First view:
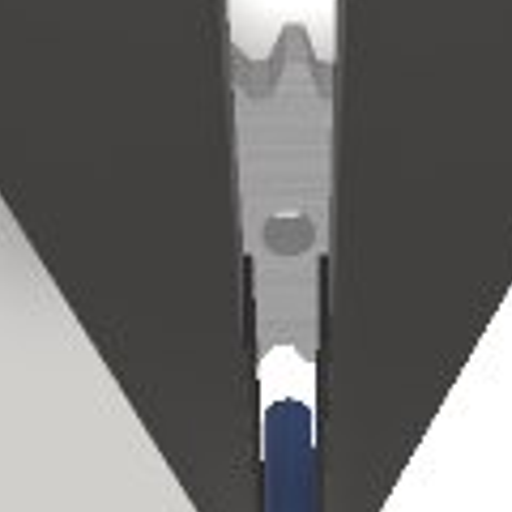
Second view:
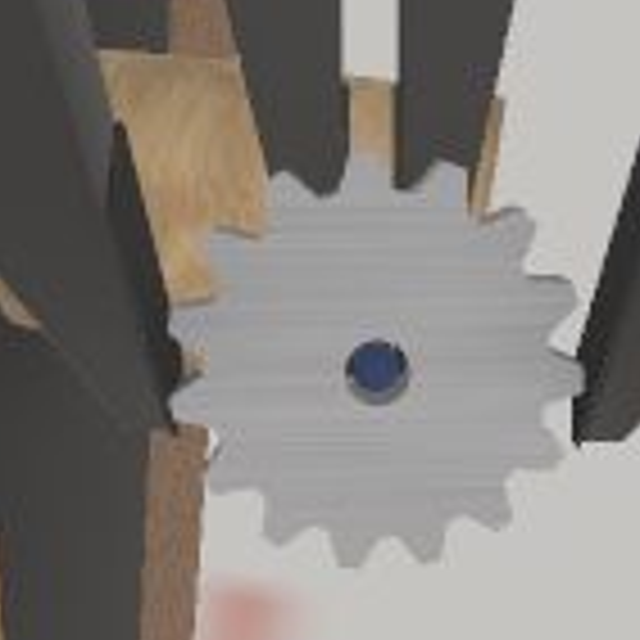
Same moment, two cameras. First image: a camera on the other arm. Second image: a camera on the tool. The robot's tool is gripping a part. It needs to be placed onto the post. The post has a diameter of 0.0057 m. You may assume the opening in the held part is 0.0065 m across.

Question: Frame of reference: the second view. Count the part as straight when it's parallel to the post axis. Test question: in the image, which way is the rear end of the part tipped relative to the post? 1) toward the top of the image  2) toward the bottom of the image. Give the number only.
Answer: 2

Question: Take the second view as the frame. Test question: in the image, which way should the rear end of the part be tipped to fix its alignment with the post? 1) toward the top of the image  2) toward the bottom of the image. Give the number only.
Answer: 1

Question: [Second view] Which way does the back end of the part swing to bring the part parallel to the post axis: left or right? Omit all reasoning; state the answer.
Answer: Left

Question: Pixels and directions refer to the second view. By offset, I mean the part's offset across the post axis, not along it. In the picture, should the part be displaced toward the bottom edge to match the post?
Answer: Yes
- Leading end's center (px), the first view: [288, 234]
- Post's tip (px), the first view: [288, 406]
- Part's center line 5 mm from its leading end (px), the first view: [287, 206]
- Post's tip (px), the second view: [376, 374]
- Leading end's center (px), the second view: [374, 360]
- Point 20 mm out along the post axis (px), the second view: [379, 395]
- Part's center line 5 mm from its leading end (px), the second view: [377, 369]
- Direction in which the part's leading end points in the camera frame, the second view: [-0.05, -0.37, 0.93]
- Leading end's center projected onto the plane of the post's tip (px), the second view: [372, 341]
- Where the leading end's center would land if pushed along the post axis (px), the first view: [291, 382]

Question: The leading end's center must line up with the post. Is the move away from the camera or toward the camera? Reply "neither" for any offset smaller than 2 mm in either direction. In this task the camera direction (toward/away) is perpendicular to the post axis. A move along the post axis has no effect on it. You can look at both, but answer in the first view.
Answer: Away

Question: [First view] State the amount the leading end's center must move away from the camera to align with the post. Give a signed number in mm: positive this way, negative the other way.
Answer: 4.0

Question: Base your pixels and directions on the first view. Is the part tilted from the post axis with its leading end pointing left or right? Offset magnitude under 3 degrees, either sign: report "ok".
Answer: ok
